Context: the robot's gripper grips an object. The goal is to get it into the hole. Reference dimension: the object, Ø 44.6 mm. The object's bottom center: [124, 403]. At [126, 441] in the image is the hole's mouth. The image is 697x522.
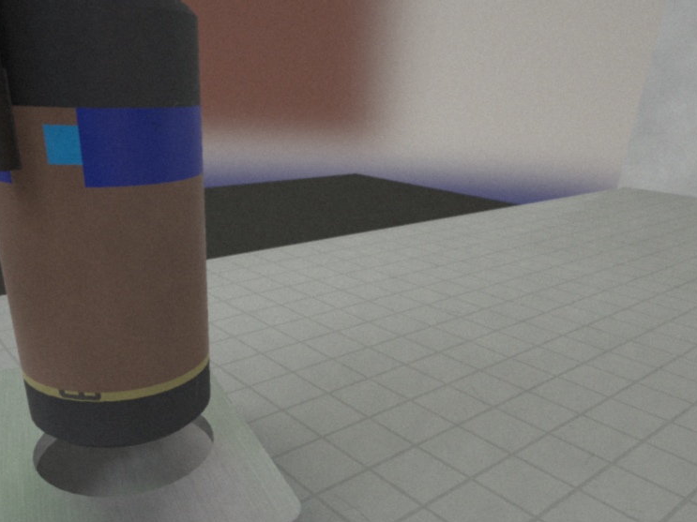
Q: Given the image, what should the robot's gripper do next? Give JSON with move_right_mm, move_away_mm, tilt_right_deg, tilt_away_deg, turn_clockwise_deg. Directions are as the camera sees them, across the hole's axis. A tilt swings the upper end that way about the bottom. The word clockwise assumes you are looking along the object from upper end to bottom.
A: {"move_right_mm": -0.5, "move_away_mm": -0.3, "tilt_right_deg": 0, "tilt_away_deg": 0, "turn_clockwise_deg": 0}

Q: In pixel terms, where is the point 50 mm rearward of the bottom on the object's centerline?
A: [102, 206]

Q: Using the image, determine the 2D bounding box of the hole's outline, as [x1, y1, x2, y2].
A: [33, 398, 213, 497]

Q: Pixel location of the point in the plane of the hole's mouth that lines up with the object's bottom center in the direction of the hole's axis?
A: [128, 440]

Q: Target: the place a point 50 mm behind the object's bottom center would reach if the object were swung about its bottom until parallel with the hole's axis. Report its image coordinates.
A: [102, 206]
